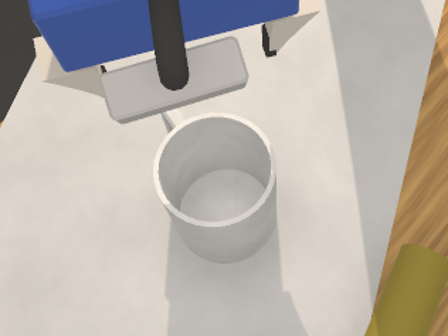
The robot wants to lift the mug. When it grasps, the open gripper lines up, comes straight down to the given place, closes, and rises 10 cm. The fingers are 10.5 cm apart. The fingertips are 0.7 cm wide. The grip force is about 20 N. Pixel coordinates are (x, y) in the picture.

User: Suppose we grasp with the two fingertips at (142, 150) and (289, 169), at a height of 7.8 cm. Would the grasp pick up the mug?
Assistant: Yes.
